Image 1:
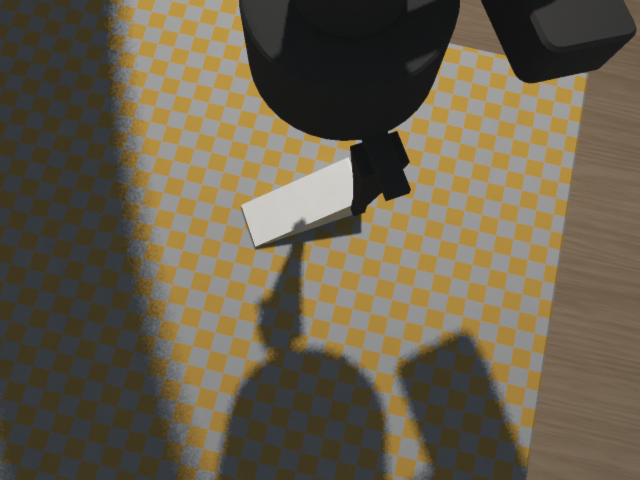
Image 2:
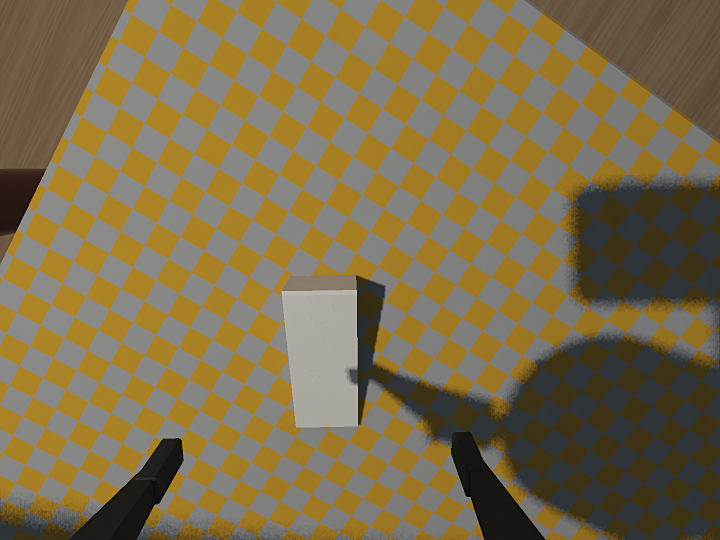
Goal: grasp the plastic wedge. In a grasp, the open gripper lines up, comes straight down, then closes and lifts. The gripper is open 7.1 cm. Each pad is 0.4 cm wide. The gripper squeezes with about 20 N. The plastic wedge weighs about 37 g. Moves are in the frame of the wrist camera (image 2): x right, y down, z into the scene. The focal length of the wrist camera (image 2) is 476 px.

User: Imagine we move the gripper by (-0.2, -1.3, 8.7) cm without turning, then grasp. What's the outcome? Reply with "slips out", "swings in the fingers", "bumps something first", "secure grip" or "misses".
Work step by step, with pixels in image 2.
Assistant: Open fingertips: (250, 347) and (409, 344)
Their height above the table: 2.4 cm
Way in: clear.
Between the pads: nothing. They close 0.3 cm short of it.
Answer: misses
